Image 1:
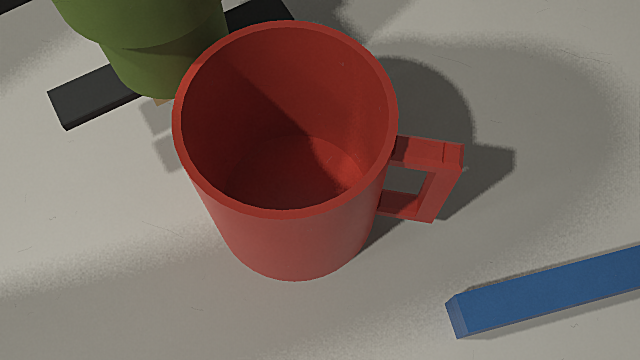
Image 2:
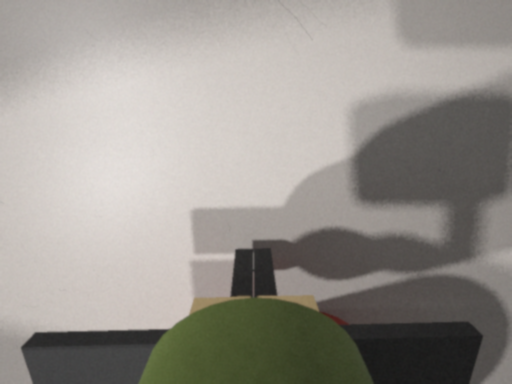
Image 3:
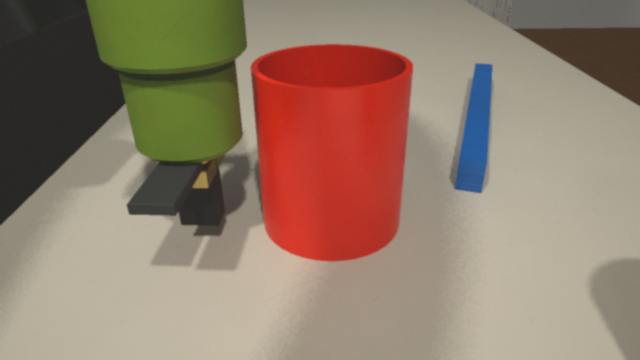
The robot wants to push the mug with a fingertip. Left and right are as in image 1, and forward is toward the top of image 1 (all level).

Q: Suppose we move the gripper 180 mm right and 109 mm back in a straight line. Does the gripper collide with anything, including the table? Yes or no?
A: Yes
